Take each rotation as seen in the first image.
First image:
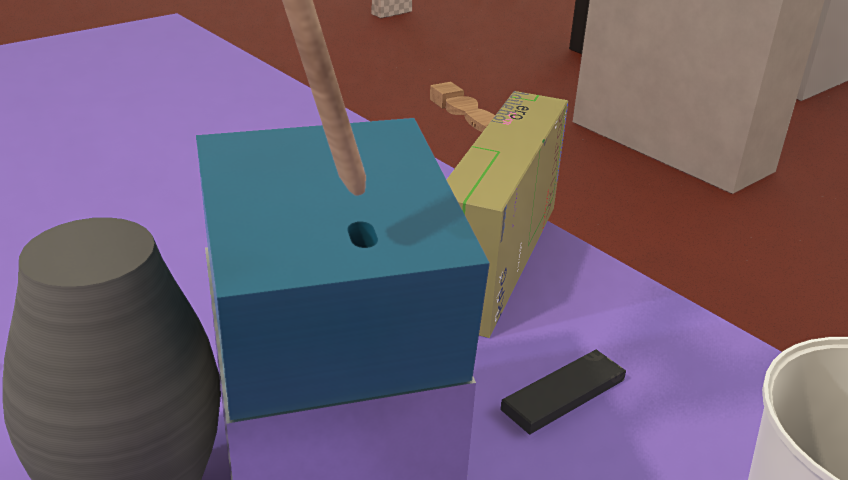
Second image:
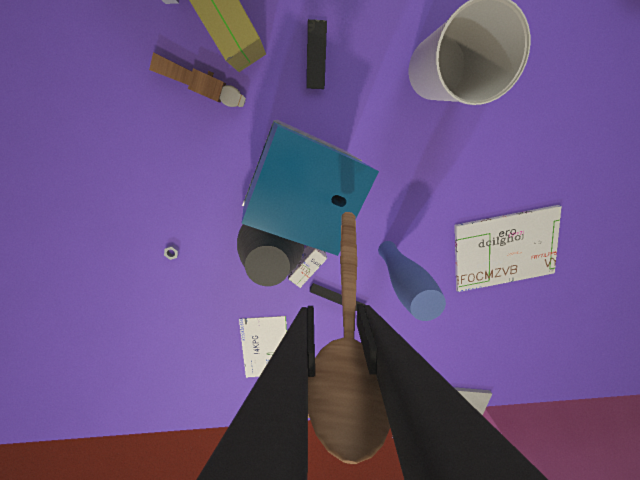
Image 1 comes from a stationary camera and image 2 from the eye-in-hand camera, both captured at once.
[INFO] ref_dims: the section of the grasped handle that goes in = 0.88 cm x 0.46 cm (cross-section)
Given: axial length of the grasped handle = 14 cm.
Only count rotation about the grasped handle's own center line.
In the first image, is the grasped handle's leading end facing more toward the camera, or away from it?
Away
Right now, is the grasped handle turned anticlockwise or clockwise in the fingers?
Clockwise
